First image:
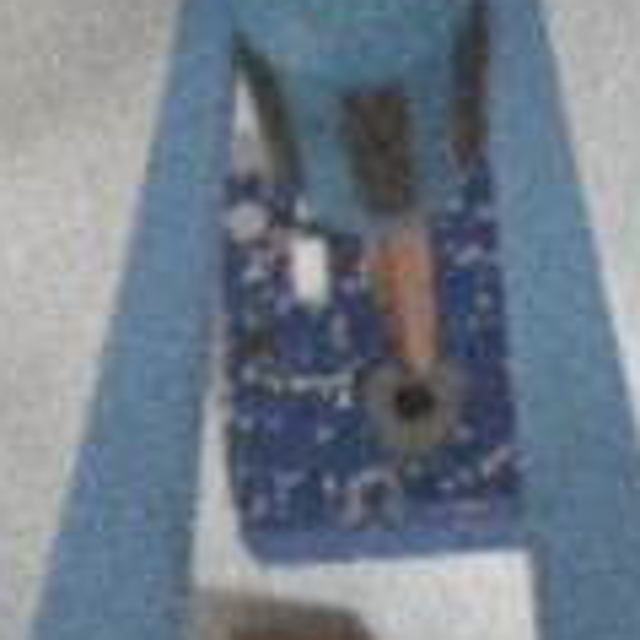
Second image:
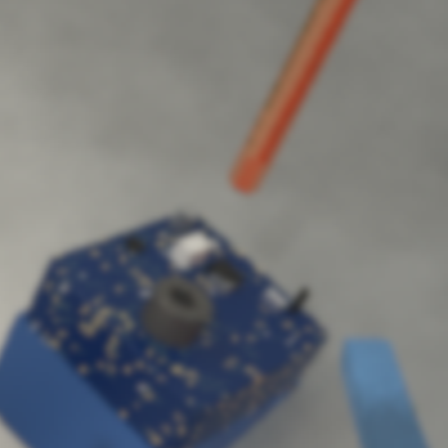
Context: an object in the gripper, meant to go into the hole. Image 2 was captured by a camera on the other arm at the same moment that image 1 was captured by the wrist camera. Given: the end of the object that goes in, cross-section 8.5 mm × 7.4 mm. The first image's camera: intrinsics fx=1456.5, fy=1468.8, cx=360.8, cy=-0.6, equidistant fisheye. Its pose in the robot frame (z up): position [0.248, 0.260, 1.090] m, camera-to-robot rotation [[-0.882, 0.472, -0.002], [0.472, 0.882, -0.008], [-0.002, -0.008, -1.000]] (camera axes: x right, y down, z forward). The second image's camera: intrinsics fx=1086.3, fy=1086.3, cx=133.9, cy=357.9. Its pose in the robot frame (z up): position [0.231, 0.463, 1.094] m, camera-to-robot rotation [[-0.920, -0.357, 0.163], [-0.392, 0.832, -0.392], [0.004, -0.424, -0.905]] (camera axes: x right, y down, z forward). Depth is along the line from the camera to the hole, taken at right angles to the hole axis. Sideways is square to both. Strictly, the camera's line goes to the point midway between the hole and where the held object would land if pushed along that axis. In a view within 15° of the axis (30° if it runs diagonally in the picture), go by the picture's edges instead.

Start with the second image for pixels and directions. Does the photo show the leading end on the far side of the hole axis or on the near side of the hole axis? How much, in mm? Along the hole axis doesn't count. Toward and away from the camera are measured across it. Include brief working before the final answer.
The second image: leading end at [241, 186], hole at [185, 297]
The first image: leading end at [413, 352], hole at [412, 399]
Let g be the gap along the axis, d the offset away from the second image's camera, and s the offset to the right in the second image
s ≈ -1.6 mm
In the second image it looks 31.0 mm out along the axis: 0.82 g + 0.57 d = 31.0
In the first image it looks 7.3 mm out along the axis: 0.27 g + 0.87 d + 0.42 s = 7.3
Solving: g = 40.1 mm, d = -3.3 mm
So: 3.3 mm to the near side
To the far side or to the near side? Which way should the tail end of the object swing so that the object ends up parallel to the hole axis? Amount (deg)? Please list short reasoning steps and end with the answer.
If it were straight, the object would be seen about 62° from end-on
It's seen about 63° from end-on
Its tail end leans 63 - 62 = 1° to the far side, so its leading end points to the near side
So: 1 degree to the near side
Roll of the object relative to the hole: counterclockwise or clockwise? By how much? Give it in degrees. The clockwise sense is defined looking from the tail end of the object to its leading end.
Hard to tell from this view: somewhere between 20 degrees clockwise and 8 degrees counterclockwise. A closer look or another angle would help.
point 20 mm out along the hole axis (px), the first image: [412, 366]
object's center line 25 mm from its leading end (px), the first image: [404, 298]
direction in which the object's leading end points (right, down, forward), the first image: [0.08, 0.52, 0.85]
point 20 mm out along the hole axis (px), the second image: [216, 243]
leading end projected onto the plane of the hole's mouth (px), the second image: [176, 300]
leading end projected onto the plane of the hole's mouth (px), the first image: [414, 419]
